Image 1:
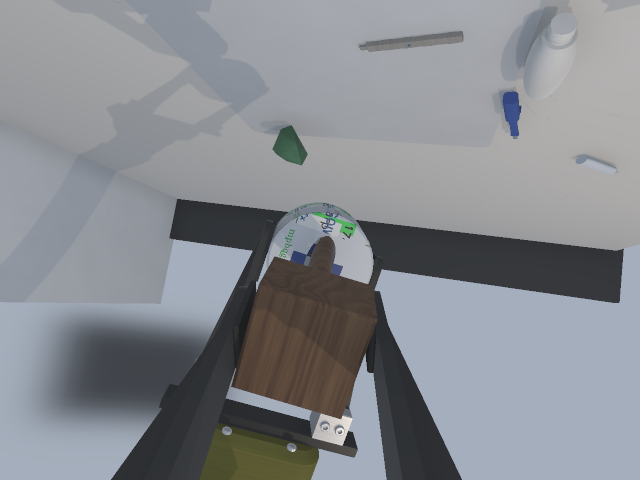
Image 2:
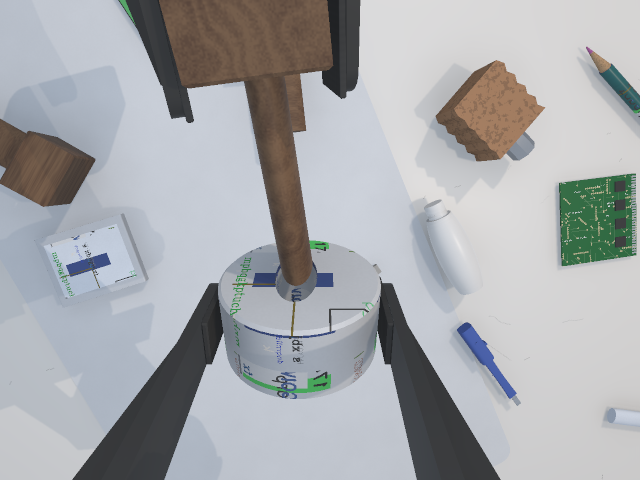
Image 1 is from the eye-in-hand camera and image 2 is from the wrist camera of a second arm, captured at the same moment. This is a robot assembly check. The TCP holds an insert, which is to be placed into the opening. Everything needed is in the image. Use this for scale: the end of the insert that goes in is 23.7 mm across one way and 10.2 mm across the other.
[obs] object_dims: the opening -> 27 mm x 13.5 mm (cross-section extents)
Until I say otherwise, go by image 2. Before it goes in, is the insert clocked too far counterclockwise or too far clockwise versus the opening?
counterclockwise
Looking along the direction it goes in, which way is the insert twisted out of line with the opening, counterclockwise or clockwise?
It's twisted 3° counterclockwise out of line.
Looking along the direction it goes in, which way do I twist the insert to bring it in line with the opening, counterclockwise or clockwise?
Twist it 3° clockwise.
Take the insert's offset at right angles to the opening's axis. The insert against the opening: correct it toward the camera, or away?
toward the camera
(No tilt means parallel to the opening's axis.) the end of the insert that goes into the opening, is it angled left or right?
right
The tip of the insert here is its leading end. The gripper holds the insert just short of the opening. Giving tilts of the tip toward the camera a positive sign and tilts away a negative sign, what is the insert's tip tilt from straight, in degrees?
-2°
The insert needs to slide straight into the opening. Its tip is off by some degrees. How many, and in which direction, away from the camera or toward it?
2 degrees, away from the camera.
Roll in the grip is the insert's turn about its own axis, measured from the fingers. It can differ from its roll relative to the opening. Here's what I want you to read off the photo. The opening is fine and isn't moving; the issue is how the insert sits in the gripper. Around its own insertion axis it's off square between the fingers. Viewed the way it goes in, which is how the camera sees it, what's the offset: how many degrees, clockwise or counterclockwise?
15 degrees clockwise
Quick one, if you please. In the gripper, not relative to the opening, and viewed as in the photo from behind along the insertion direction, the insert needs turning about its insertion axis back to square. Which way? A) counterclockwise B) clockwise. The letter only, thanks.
A
